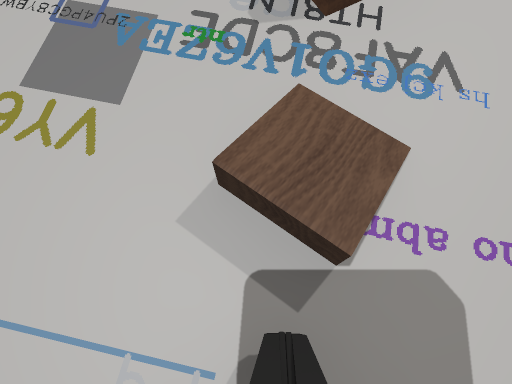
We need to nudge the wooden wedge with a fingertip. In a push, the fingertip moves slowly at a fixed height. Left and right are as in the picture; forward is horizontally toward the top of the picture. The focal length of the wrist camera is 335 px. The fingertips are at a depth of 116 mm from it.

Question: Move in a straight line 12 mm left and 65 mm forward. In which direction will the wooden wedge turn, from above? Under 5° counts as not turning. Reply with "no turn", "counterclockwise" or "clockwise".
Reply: clockwise

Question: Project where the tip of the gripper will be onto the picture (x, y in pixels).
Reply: (250, 171)

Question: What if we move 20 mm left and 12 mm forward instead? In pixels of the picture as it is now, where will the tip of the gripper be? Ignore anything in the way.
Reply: (227, 306)
